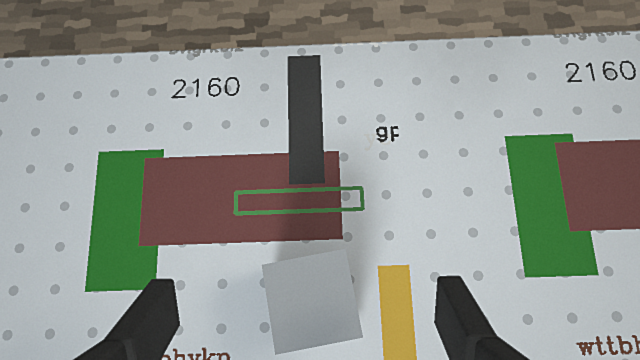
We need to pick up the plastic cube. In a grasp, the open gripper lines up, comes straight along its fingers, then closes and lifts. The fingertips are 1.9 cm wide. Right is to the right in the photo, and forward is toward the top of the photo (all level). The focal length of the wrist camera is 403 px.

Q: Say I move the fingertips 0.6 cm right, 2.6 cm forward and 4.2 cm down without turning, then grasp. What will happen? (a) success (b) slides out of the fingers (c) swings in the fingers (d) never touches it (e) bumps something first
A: b

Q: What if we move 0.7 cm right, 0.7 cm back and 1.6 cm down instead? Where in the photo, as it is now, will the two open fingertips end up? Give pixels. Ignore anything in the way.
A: (205, 316) and (442, 314)

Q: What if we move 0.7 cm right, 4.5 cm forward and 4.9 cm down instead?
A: (230, 209) and (419, 206)

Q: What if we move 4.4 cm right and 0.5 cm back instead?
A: (287, 315) and (550, 313)
